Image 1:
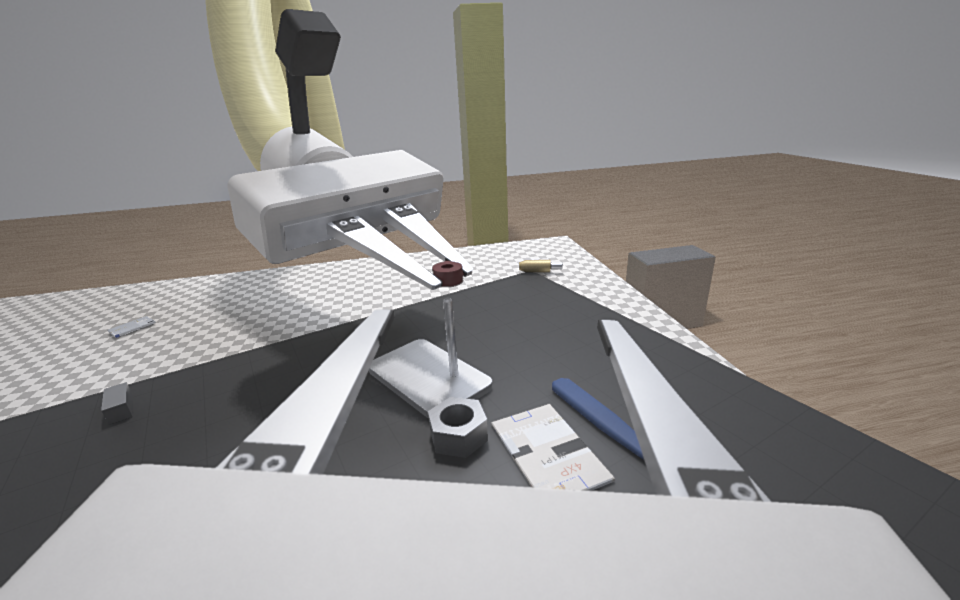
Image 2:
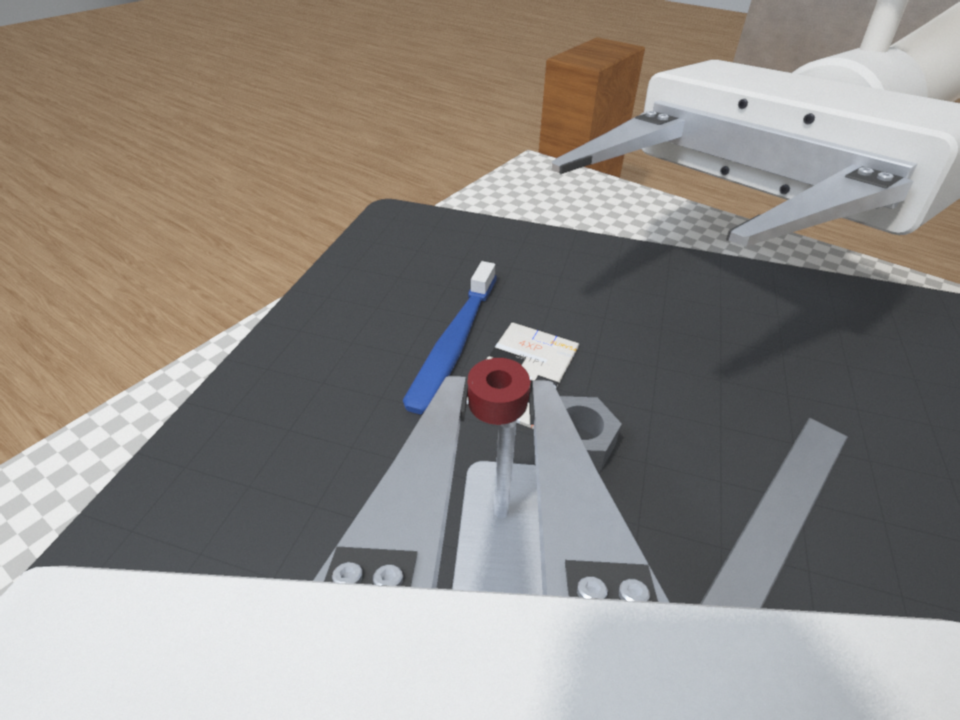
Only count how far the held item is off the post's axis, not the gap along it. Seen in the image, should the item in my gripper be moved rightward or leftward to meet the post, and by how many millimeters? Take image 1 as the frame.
Leftward, 1.7 mm
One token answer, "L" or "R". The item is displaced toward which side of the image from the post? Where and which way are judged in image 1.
R
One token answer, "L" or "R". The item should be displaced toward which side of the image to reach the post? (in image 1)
L
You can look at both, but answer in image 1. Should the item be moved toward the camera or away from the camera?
toward the camera
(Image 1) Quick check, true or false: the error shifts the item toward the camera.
False
